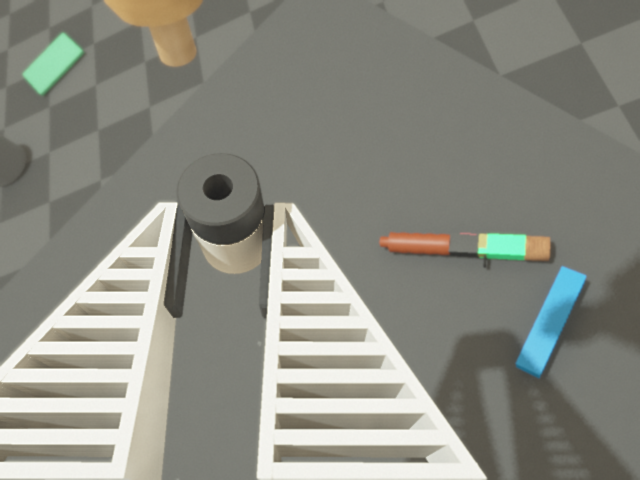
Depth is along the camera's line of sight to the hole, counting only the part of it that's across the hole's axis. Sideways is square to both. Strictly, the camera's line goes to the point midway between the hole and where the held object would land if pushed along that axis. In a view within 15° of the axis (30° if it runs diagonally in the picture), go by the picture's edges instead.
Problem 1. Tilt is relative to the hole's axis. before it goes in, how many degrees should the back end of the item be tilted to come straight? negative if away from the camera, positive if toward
+11°
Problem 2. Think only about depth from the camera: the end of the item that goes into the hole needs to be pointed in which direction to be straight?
Away from the camera
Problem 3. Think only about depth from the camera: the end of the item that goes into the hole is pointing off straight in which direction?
Toward the camera
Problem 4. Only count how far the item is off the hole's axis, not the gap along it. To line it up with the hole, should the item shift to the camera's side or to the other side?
the camera's side
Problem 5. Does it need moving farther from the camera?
No.
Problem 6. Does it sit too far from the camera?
Yes.
